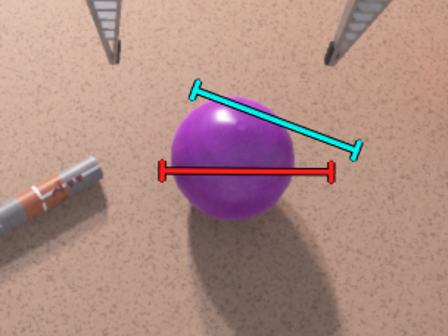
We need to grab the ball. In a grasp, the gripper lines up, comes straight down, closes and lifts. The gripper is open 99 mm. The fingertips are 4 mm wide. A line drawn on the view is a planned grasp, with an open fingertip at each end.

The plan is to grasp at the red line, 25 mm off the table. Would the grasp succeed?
Yes
